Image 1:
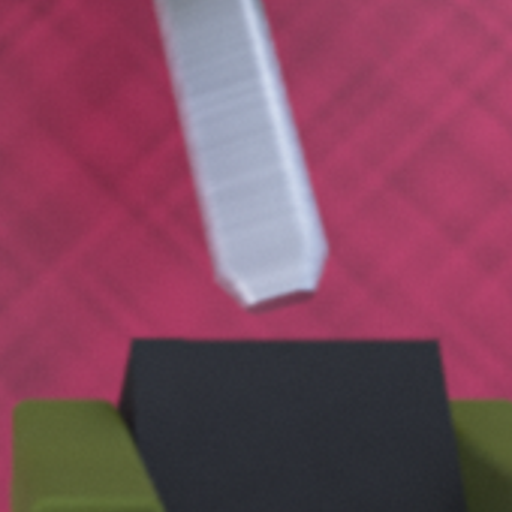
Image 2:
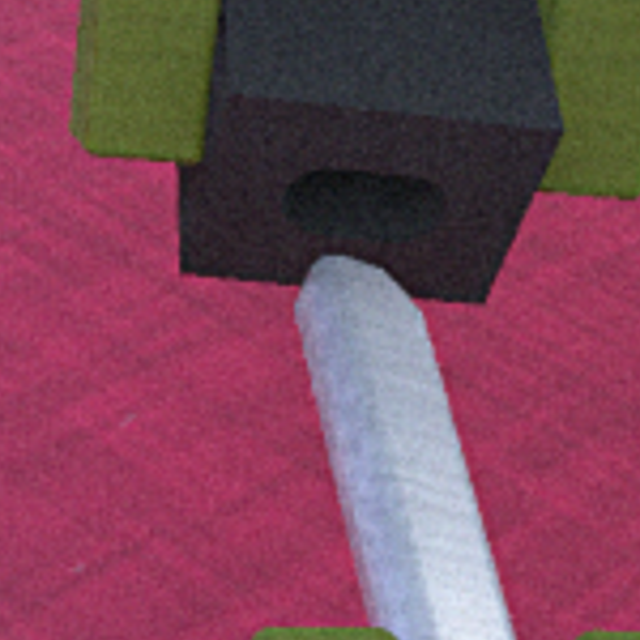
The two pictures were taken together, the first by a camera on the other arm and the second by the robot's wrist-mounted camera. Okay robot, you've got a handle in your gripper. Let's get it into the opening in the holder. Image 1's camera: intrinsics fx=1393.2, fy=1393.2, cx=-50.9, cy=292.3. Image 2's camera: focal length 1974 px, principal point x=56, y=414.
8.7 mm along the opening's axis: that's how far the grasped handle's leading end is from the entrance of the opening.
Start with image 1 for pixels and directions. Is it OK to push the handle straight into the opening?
Not yet. Tilt the handle's tail end 7° to the right, pivoting on its leading end. Twist it 23° anticlockwise, as seen from its tail end. Shift the handle 2.3 mm to the left. Then slide it straight in.
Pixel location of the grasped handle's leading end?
x=280, y=301
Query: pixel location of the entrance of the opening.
x=263, y=387
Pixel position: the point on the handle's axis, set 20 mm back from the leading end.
x=238, y=131
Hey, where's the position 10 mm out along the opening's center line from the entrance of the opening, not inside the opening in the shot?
x=254, y=293
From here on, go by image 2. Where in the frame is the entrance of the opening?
x=364, y=206
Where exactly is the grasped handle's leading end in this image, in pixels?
x=348, y=275
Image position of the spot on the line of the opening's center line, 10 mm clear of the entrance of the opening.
x=374, y=297
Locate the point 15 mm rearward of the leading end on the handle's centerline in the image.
x=388, y=426
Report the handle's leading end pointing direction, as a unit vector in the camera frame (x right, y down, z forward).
[-0.11, -0.79, 0.61]
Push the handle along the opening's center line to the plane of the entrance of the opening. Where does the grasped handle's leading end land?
x=340, y=195
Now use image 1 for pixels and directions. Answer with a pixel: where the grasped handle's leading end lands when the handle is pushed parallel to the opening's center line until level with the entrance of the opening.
x=289, y=384
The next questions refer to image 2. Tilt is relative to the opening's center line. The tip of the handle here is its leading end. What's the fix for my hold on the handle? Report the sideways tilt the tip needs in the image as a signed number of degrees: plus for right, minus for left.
7°
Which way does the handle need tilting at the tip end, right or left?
Right
